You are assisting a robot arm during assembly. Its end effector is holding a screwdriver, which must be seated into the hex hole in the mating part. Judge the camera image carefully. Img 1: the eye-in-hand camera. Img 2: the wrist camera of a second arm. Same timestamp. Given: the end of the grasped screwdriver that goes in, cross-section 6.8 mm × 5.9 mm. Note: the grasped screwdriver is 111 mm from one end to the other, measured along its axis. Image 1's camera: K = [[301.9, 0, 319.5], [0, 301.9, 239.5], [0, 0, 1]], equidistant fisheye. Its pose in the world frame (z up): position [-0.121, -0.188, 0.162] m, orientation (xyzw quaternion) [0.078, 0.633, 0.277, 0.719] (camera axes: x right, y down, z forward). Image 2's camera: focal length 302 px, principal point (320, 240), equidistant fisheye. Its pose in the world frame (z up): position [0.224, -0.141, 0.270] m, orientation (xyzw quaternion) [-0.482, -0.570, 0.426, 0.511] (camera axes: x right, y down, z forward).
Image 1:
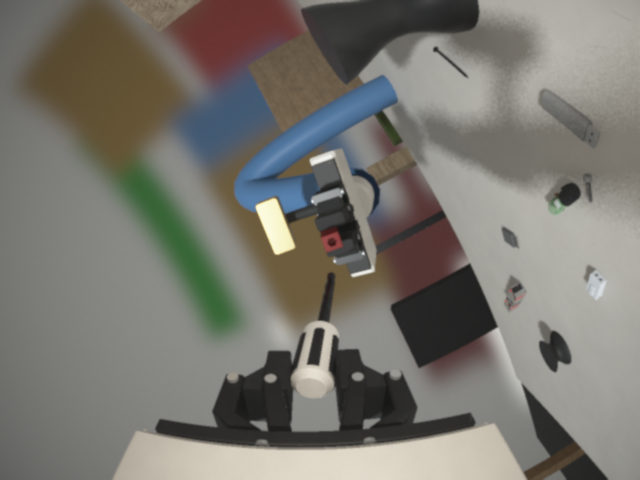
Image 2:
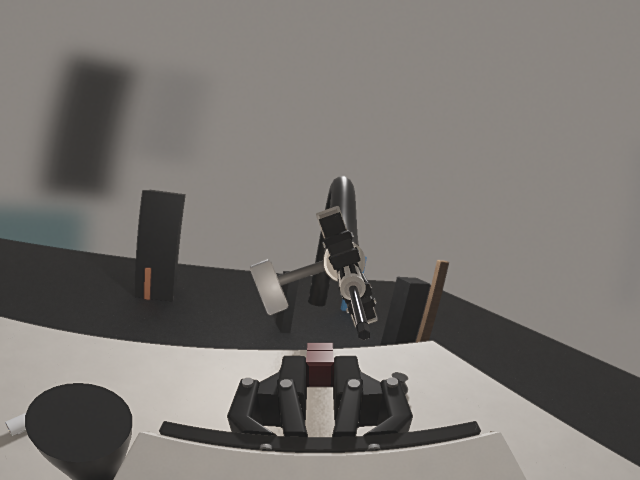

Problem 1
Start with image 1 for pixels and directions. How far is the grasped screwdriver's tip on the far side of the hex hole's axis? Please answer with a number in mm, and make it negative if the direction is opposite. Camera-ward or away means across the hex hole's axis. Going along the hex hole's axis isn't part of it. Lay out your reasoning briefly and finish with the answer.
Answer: Image 1: tip at (331, 275), hex hole at (332, 242)
Image 2: tip at (364, 335), hex hole at (320, 354)
Let g be the gap along the axis, d the offset away from image 1's camera, and s the offset to the right in image 1
s ≈ -4.7 mm
In image 1 it looks 24.0 mm out along the axis: 0.28 g + 0.96 d + 0.04 s = 24.0
In image 2 it looks 9.6 mm out along the axis: 0.41 g + 0.16 d - 0.9 s = 9.6
Solving: g = 3.7 mm, d = 24.1 mm
Final answer: 24.1
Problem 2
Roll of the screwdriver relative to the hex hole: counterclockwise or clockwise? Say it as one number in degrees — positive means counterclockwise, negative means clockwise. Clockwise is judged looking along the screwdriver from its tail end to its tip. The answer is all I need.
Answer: 1
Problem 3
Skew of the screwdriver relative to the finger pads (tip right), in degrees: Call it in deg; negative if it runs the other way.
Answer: 8
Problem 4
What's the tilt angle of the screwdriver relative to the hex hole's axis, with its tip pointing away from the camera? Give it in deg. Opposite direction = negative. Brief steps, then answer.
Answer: Tip at (331, 275)
50 mm back along its center line: (325, 312)
If it were straight, that would be at (336, 307)
The difference has a component of 3.3 px away from the camera
At about 1.48 px/mm, that's 3.3 / 1.48 = 2.2 mm
Its tail end leans asin(2.2 / 50) = 3° that way, so its tip points toward the camera
Final answer: -3
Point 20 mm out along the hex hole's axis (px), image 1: (333, 250)
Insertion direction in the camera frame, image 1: [-0.02, -0.26, 0.96]
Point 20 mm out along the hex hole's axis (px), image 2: (320, 340)
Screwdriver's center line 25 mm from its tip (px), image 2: (359, 315)
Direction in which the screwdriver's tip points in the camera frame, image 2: [-0.02, 0.18, -0.98]
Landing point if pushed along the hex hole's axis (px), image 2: (365, 338)
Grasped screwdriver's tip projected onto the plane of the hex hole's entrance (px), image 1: (331, 273)
